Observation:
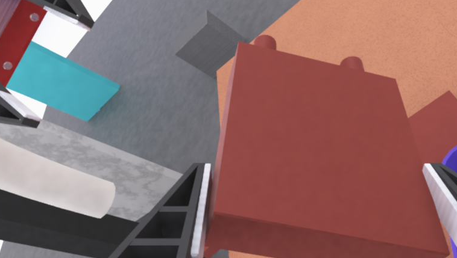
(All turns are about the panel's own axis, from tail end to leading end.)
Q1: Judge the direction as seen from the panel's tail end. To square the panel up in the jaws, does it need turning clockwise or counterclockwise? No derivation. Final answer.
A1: counterclockwise
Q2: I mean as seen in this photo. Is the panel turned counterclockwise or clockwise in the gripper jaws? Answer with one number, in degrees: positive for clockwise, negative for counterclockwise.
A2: 13
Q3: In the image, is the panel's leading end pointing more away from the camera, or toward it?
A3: away
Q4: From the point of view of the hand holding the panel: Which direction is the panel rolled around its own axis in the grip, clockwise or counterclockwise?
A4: clockwise
